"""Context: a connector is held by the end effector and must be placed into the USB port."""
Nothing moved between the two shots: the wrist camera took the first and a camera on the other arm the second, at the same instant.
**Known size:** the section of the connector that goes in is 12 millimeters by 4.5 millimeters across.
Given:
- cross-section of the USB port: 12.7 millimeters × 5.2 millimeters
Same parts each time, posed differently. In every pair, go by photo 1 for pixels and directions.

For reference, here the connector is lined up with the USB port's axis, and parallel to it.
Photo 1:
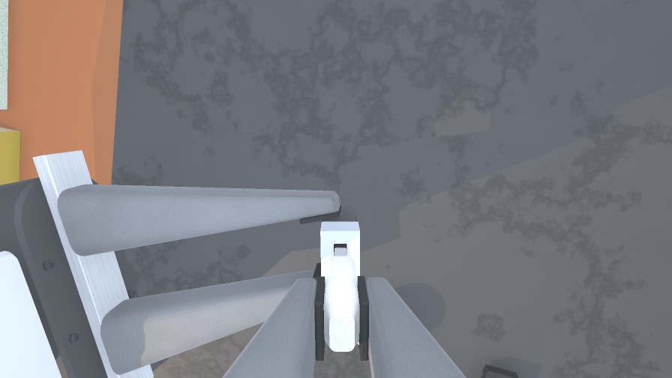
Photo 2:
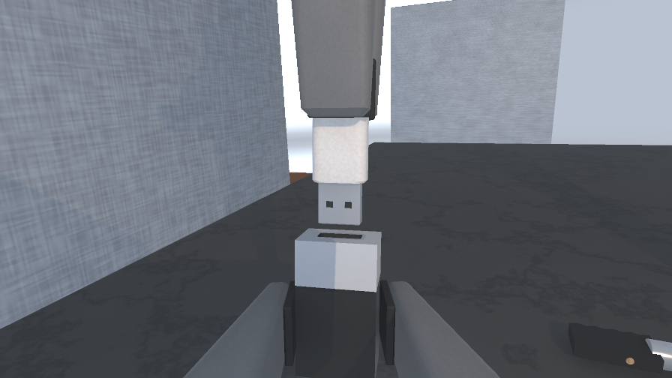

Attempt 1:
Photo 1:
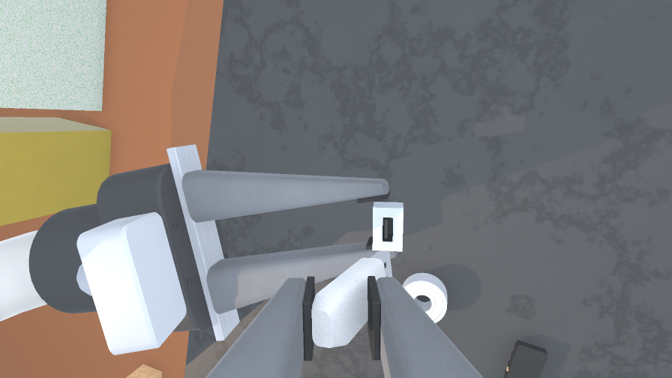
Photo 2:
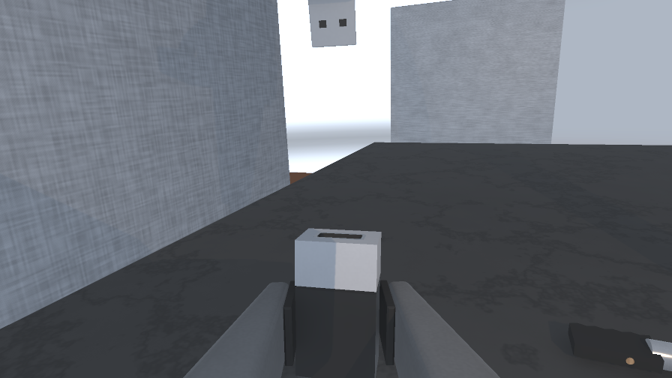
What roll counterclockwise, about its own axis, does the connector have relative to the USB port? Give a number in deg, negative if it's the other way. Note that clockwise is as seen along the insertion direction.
8
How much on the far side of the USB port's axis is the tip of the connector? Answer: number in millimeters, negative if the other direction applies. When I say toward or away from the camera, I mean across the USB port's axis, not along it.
-2.0
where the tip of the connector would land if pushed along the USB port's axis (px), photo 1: (387, 225)
